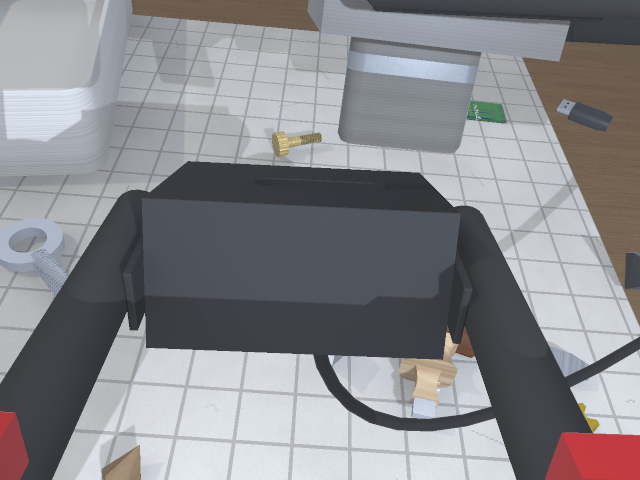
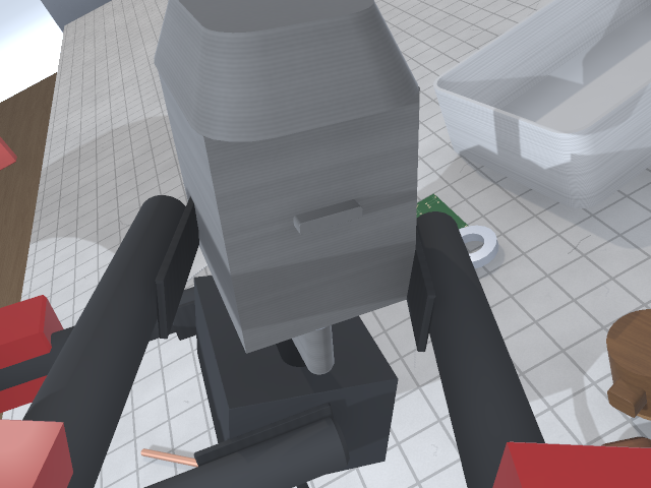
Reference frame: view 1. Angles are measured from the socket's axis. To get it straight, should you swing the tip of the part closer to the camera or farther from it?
closer
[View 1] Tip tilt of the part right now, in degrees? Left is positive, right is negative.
+5°
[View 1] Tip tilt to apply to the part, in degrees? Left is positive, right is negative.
-5°
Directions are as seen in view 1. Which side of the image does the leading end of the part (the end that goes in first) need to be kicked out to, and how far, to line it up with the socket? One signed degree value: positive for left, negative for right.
-5°
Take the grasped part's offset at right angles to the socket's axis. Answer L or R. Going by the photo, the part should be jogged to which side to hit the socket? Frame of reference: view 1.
L
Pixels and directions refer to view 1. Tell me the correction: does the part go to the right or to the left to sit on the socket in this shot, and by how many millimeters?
To the left, 15.7 millimeters
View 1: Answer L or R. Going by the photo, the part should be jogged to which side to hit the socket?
L
